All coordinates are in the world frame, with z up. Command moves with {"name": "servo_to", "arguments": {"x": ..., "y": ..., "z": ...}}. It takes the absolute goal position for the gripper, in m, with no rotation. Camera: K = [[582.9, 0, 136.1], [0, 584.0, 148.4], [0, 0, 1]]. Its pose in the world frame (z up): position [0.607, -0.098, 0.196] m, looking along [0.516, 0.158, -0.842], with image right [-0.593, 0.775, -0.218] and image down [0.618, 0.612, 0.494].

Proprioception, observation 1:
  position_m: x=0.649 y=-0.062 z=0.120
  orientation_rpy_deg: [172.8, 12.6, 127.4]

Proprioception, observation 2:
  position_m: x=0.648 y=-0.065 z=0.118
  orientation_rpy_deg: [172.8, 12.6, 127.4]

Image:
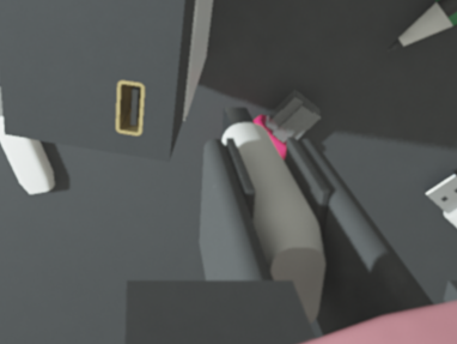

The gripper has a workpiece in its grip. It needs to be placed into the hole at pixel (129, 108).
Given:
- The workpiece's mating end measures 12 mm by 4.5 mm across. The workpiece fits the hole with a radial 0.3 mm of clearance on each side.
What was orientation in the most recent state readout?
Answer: [172.8, 12.6, 127.4]
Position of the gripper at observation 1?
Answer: x=0.649 y=-0.062 z=0.120
